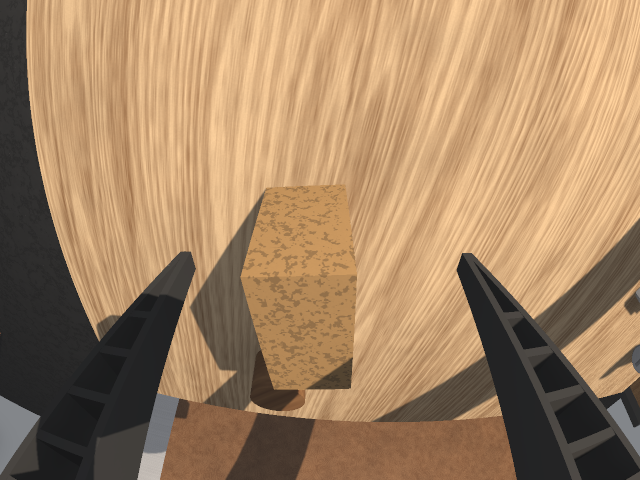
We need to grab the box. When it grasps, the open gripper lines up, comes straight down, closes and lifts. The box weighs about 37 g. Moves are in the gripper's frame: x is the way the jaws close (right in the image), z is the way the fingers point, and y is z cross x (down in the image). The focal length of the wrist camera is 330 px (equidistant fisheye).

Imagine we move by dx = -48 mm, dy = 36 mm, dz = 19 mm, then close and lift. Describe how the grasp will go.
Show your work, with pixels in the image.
Open fingertips: (132, 289) and (316, 296)
Their height above the table: 32 mm
Way in: a finger hits the box at (325, 340).
Answer: A finger hits the box on the way in.

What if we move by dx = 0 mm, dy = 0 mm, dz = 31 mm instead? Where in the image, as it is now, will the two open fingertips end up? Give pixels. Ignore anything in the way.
(216, 210) and (434, 212)

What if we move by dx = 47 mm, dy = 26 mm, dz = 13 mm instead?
(332, 290) and (524, 285)

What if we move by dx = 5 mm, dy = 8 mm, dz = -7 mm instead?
(206, 292) and (471, 292)

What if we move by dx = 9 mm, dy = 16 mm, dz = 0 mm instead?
(227, 295) and (468, 294)

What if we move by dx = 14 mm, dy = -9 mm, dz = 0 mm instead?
(230, 238) and (503, 240)

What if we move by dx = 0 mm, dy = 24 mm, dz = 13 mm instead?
(216, 284) and (433, 285)

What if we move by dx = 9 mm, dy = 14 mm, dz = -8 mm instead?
(220, 308) and (477, 306)
